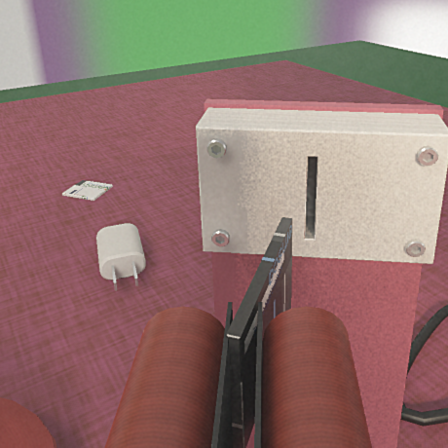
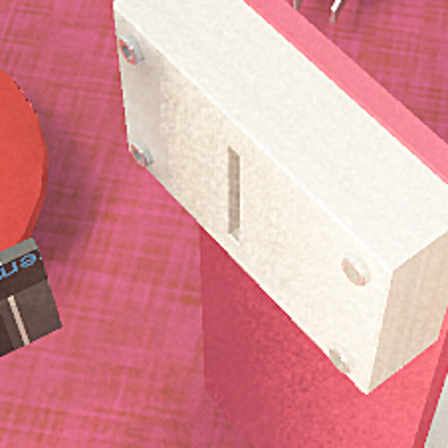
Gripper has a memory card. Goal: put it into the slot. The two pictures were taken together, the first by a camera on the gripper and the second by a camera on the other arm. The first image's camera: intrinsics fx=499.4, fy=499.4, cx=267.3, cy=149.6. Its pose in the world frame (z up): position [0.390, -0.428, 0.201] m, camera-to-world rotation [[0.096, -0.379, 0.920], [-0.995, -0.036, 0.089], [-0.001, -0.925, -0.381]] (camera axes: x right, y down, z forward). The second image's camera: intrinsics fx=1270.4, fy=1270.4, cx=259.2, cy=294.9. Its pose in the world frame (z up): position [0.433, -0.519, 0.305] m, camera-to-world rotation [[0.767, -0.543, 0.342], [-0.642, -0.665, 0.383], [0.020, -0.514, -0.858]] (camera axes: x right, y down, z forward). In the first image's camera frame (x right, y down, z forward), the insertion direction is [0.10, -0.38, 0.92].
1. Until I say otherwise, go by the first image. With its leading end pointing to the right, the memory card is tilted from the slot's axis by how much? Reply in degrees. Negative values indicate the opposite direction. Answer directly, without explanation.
+10.2
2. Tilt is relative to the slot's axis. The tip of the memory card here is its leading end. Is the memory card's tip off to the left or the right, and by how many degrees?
The right, 10.2°
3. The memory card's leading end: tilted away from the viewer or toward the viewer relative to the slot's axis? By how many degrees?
toward, 2.4 degrees
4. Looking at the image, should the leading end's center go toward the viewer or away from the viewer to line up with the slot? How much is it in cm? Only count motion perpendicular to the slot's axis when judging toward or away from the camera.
away, 0.12 cm
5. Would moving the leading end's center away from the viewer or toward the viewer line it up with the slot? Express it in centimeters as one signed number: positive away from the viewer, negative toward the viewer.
+0.12
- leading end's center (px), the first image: (287, 267)
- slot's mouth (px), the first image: (311, 199)
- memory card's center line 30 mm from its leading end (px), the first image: (240, 386)
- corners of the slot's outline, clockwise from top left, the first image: (307, 156), (317, 157), (314, 239), (304, 238)
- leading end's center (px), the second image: (48, 284)
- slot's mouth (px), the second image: (233, 197)
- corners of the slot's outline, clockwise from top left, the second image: (227, 144), (238, 155), (238, 244), (228, 234)
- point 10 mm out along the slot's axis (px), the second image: (184, 230)
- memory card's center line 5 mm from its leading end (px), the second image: (18, 298)
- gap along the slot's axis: 3.25 cm
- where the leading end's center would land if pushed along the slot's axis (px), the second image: (215, 174)
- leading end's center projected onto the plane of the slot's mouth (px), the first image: (294, 194)
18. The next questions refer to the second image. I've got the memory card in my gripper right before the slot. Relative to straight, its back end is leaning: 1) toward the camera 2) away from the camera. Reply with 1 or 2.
2
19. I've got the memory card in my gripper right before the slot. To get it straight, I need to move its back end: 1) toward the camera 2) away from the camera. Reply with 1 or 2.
1
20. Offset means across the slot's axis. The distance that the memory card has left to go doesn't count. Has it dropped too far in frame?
No
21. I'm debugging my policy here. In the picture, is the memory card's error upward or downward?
Upward
